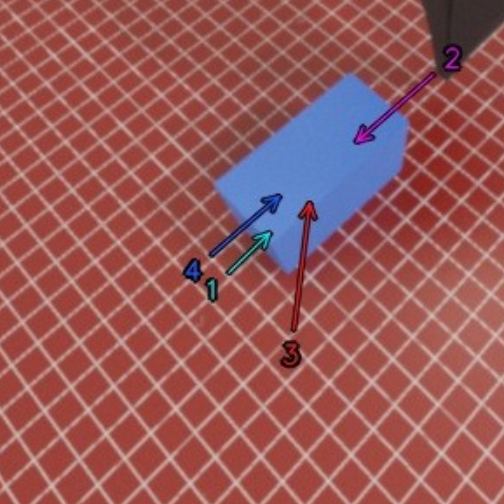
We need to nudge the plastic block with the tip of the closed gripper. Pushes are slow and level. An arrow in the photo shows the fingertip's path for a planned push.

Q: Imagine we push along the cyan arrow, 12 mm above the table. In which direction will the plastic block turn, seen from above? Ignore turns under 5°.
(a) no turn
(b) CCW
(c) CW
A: a
